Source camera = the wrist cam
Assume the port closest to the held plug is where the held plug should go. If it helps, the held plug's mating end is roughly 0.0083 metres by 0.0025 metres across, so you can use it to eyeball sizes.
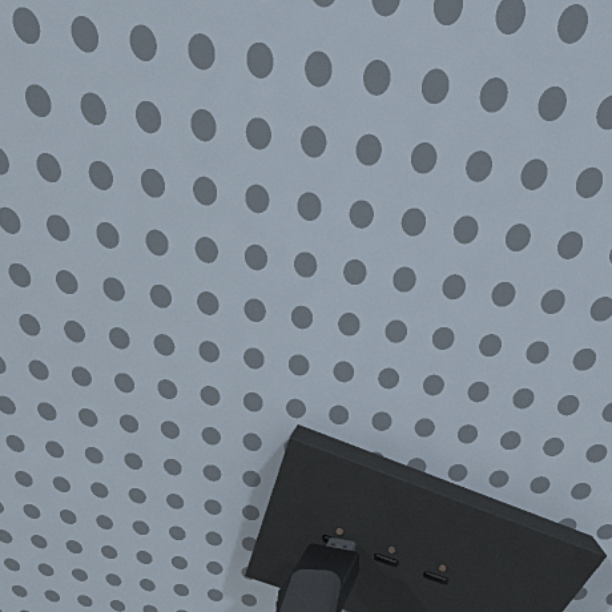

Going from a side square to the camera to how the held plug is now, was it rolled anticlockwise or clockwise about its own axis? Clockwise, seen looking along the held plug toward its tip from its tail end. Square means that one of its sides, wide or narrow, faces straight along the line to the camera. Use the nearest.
Anticlockwise

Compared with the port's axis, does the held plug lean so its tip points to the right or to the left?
Right

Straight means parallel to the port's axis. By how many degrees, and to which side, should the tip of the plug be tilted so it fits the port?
12° to the left

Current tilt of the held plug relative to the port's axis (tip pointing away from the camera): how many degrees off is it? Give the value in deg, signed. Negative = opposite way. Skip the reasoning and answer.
-5

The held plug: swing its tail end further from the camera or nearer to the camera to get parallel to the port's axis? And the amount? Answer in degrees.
Nearer, 5°

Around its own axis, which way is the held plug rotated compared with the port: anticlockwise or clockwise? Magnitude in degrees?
Anticlockwise, 21°

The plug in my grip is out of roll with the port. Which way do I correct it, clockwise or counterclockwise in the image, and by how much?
Clockwise, by 21°.

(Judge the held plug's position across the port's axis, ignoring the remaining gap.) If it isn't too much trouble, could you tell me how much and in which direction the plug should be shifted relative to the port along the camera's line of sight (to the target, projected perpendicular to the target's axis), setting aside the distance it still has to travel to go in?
1 mm away from the camera

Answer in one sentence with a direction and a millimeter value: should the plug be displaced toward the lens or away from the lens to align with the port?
It should be displaced 1 mm away from the lens.

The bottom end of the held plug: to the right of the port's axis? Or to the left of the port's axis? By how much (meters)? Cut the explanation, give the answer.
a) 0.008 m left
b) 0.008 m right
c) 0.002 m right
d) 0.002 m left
c

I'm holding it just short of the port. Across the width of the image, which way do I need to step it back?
To the left.
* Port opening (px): (334, 542)
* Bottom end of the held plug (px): (343, 542)
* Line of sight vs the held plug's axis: 42°
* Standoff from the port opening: 0.001 m
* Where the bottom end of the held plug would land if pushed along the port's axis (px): (343, 540)
